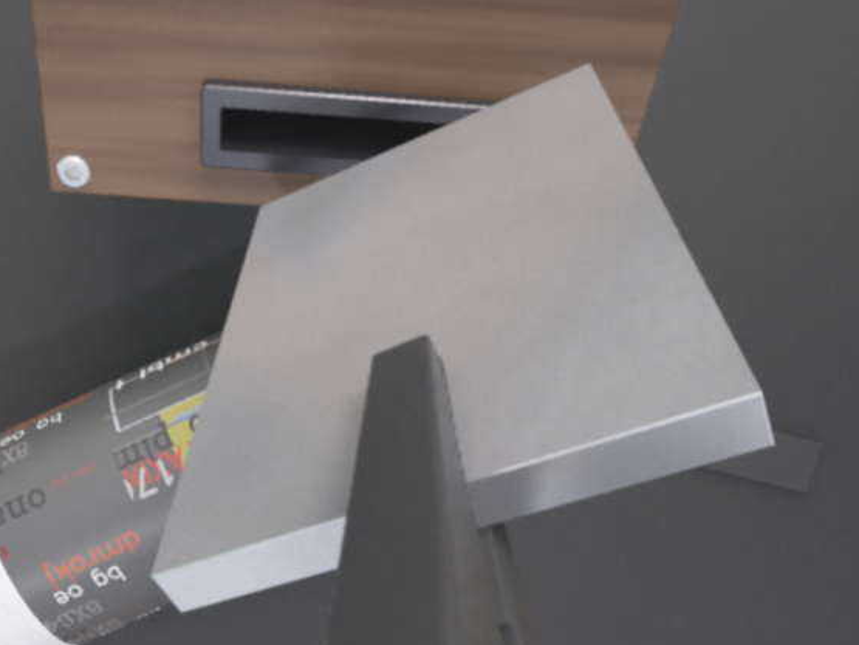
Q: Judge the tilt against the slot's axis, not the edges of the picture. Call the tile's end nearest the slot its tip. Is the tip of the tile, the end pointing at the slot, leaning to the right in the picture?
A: Yes
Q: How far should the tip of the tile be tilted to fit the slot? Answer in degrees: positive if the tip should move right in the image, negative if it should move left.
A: -5°
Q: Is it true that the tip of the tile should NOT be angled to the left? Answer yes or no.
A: no
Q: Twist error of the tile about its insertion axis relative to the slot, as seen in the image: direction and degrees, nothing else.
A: counterclockwise 31°
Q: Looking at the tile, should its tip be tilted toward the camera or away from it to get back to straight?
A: toward
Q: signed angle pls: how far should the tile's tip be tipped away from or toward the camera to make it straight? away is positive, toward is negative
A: -3°
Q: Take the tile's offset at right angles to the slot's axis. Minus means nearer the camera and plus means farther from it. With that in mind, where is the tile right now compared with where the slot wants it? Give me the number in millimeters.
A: -1.4 mm
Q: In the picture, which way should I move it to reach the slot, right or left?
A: left
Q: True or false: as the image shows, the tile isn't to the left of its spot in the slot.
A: True
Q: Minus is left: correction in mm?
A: -5.5 mm
